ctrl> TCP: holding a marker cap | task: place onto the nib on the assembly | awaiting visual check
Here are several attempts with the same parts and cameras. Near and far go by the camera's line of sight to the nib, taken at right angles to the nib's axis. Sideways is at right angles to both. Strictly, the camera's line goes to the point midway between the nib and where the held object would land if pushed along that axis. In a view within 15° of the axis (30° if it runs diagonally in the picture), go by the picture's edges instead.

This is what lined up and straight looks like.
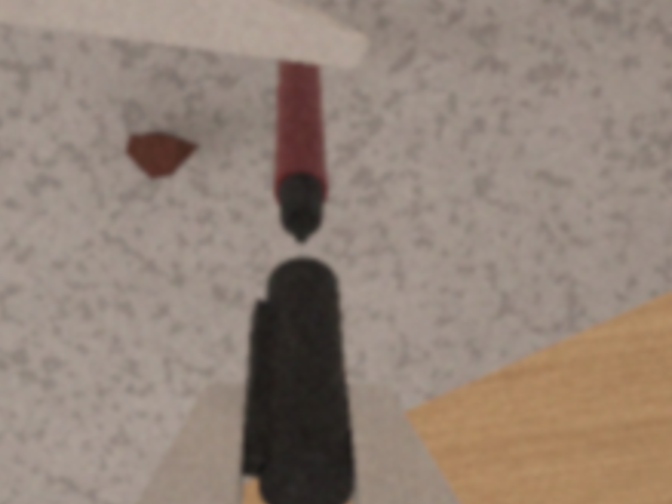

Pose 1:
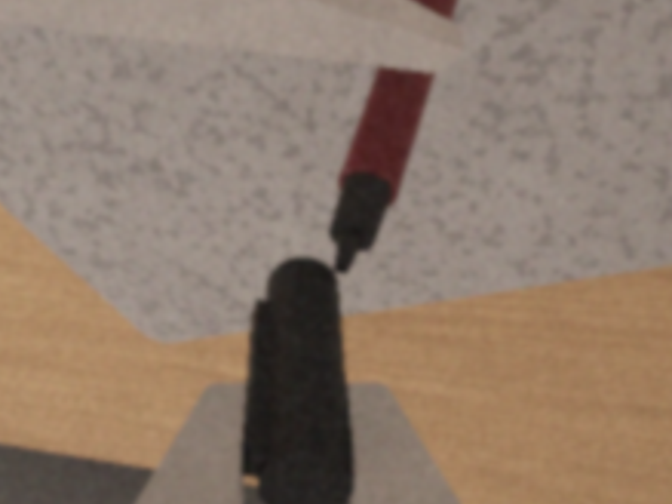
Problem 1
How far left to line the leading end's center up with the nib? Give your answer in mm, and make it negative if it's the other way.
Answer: -5.5

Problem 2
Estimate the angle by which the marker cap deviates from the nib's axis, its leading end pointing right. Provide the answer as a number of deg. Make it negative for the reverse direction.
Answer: -11.4

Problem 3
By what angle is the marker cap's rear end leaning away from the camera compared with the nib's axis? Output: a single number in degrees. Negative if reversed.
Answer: -24.4
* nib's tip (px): (340, 269)

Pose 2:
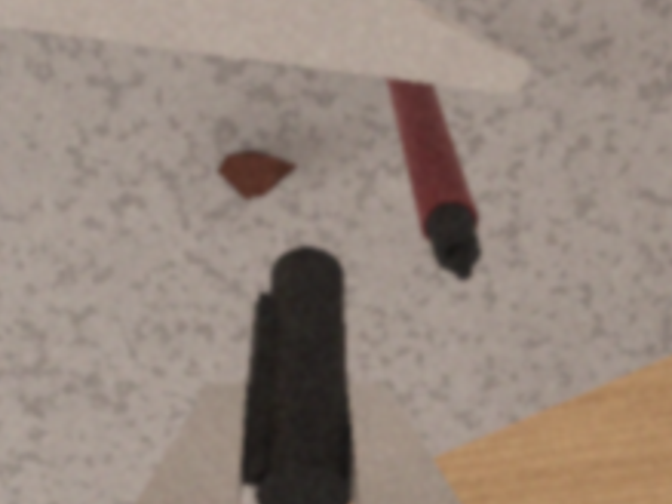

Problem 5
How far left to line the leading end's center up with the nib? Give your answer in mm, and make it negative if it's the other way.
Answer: -28.2

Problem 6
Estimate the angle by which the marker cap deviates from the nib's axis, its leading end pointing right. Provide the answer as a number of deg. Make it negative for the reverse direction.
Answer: +2.3

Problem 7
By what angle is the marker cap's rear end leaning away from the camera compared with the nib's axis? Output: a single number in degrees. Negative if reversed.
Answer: +4.8
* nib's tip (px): (464, 275)

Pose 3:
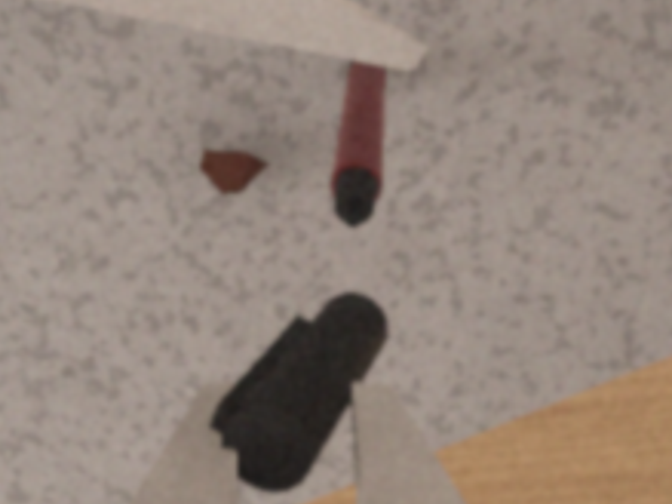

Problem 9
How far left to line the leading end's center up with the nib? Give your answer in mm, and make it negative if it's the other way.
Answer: +1.9

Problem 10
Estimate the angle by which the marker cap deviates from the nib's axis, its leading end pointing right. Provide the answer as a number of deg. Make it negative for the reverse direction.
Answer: +12.1

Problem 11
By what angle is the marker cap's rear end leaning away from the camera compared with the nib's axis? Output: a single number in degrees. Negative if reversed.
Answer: -9.6
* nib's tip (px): (353, 221)

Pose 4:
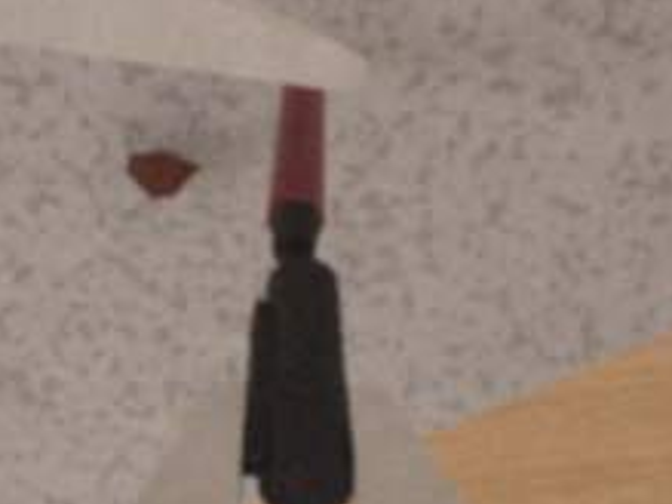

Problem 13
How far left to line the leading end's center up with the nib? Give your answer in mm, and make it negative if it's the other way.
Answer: +2.1

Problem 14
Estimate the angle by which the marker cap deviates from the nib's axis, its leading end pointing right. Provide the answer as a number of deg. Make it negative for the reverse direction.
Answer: -1.9

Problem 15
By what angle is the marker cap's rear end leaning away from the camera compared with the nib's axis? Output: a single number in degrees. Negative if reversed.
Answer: +0.7
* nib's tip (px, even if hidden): (292, 270)

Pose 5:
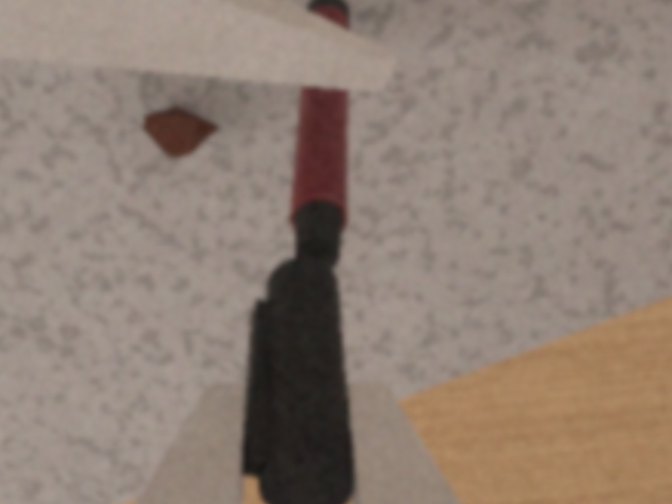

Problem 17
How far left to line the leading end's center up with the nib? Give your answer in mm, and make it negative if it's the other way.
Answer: -2.4

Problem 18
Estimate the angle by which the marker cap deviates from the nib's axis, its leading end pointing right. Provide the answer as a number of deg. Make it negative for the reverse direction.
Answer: -2.5

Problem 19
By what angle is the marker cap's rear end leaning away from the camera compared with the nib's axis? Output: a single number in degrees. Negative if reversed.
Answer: -6.4
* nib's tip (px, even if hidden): (316, 280)

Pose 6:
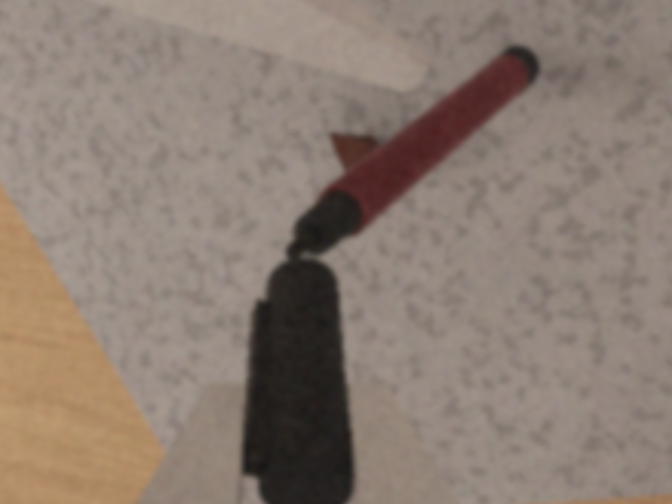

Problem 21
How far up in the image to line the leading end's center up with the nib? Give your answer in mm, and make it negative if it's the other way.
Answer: +6.3

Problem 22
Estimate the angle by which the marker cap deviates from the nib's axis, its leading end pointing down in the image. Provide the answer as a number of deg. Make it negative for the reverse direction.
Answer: -23.7

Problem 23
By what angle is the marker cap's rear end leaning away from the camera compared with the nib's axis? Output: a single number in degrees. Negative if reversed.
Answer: -22.1
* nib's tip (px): (290, 252)

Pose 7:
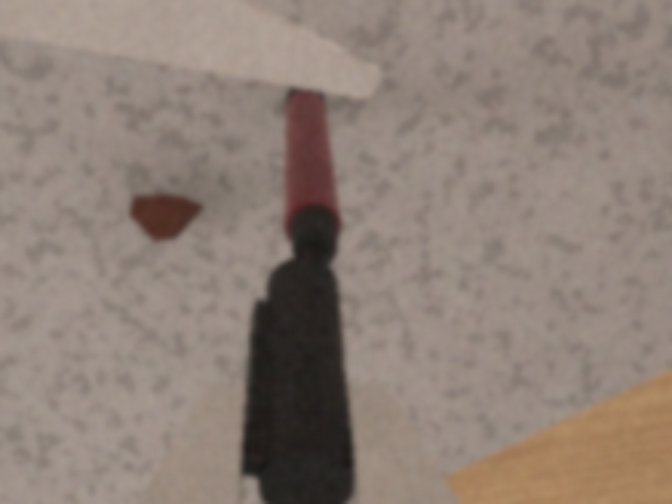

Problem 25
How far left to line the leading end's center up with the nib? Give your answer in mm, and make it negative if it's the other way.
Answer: -2.6

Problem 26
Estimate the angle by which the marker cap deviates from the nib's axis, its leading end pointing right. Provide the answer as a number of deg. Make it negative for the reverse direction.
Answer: +0.7

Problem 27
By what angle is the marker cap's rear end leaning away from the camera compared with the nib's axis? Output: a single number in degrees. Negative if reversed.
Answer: +7.2
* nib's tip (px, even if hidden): (315, 266)
